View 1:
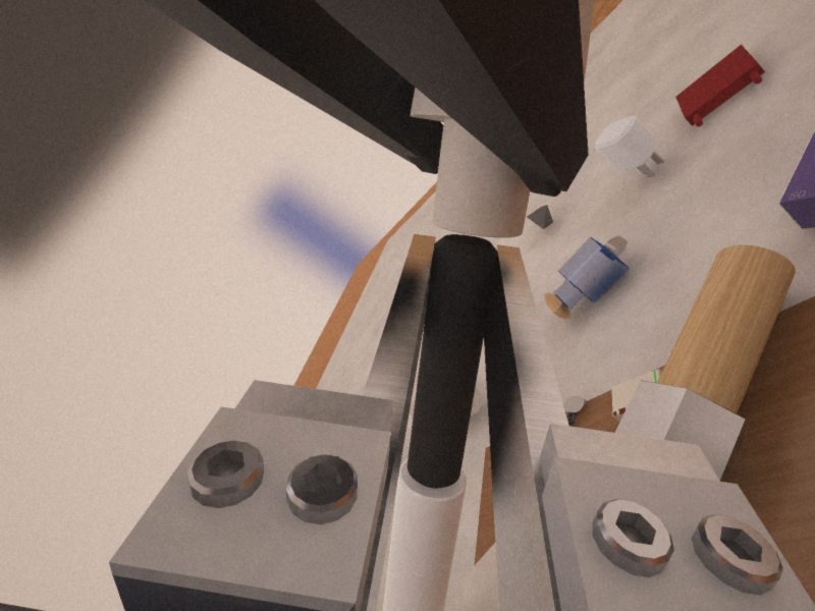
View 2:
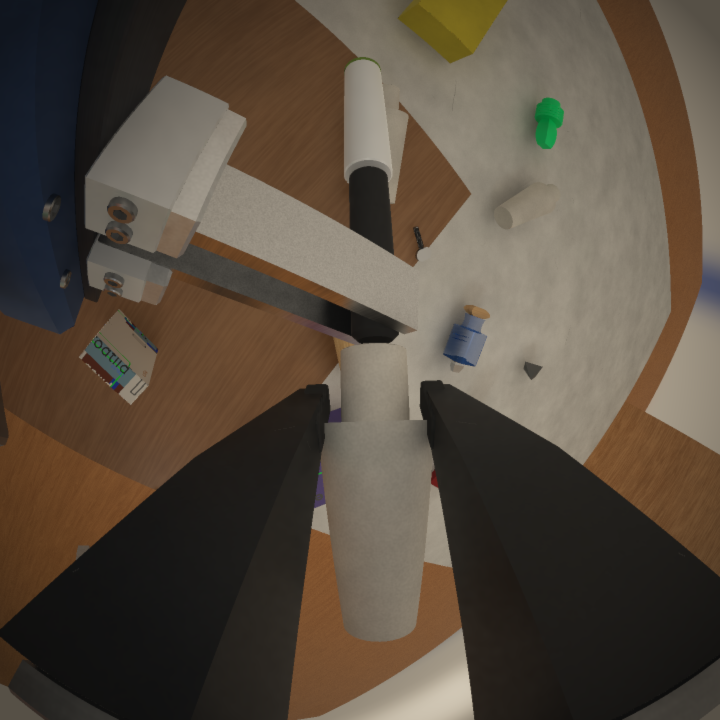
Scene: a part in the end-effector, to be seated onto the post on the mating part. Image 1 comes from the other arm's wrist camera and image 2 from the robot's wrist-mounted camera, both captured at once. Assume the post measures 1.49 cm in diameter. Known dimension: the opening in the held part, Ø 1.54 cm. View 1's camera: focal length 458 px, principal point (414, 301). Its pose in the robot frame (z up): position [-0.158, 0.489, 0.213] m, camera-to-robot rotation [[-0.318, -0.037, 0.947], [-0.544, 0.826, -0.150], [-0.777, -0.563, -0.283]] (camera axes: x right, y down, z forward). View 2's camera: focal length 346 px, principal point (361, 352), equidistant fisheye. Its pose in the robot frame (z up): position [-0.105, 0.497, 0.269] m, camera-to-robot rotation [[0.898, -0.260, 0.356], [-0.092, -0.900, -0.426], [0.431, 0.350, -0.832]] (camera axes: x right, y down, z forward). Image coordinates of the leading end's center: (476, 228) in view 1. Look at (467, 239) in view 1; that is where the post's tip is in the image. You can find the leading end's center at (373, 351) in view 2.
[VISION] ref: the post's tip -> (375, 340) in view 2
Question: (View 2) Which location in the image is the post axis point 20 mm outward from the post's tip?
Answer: (377, 405)
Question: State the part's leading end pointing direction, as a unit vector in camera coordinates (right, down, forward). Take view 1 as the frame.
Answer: [-0.11, 0.94, 0.33]
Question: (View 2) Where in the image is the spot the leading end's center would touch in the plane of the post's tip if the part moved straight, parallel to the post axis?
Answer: (373, 342)
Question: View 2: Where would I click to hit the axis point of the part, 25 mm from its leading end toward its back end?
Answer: (375, 432)
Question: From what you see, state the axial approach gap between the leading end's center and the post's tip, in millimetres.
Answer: 3
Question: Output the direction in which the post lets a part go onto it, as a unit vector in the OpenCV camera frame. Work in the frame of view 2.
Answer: [-0.02, -0.97, 0.23]
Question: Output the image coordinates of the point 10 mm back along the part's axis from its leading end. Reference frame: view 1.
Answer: (483, 183)
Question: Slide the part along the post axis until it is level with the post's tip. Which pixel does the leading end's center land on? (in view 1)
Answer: (474, 239)
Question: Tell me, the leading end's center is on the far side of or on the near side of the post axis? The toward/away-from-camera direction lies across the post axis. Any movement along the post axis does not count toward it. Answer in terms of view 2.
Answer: Far side
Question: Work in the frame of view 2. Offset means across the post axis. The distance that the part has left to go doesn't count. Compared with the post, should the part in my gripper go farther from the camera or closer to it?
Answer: It should go closer to the camera.
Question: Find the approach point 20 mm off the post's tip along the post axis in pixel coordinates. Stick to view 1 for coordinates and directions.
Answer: (480, 148)
